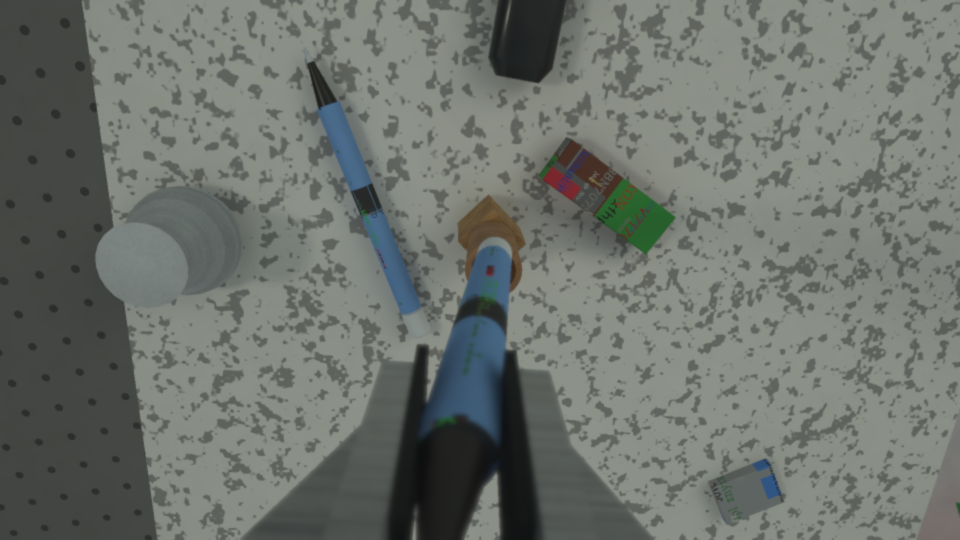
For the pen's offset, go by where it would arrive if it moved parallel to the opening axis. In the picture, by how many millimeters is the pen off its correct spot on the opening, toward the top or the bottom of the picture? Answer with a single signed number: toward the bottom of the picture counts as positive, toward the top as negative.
-8.9 mm

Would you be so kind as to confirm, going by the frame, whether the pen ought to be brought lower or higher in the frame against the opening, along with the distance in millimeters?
Lower, 8.9 mm

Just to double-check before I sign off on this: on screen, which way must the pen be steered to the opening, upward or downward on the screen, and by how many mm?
Downward, 8.9 mm

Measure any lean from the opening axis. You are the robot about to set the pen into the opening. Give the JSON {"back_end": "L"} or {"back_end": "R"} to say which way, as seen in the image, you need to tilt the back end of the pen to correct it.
{"back_end": "R"}

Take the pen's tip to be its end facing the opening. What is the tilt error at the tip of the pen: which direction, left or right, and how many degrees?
Right, 3°
